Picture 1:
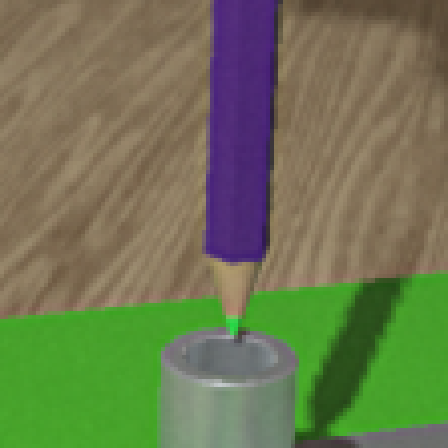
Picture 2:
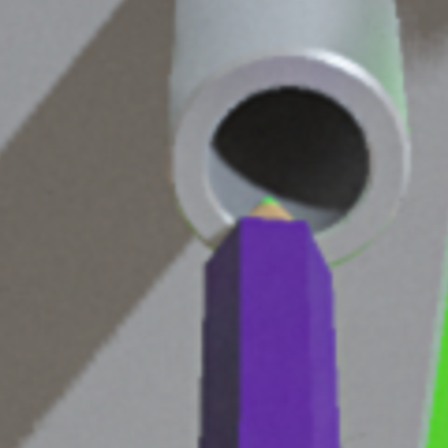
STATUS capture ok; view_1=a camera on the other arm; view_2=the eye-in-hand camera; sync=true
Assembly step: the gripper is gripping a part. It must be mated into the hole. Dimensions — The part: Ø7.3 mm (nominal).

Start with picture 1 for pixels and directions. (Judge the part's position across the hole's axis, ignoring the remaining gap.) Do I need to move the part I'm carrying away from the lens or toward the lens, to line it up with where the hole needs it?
I need to move it toward the lens.

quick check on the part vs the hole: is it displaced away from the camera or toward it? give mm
away from the camera, 2.2 mm
